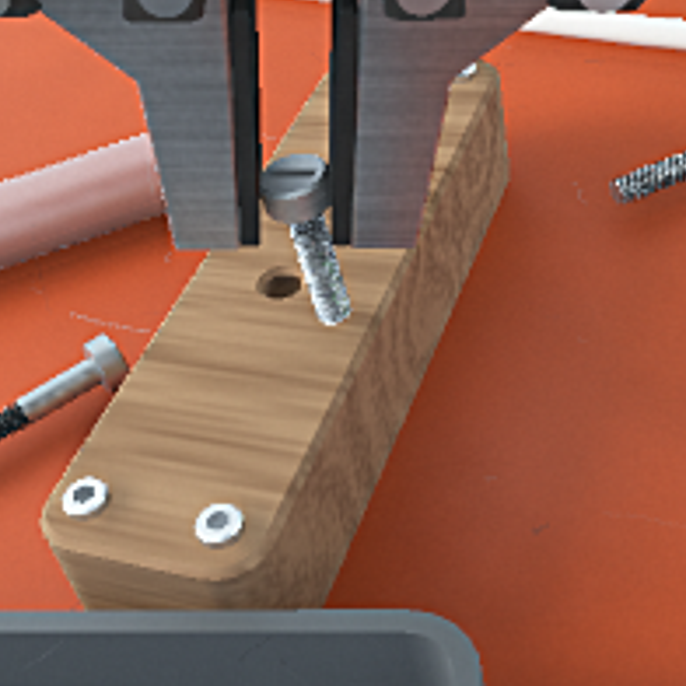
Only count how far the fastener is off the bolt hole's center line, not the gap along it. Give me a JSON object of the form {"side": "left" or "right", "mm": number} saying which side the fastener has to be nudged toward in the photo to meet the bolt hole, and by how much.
{"side": "left", "mm": 5}

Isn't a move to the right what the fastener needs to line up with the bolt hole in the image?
No

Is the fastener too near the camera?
Yes

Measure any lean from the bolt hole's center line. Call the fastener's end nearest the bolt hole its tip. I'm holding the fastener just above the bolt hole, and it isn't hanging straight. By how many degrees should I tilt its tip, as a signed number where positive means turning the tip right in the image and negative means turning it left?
-2.6°
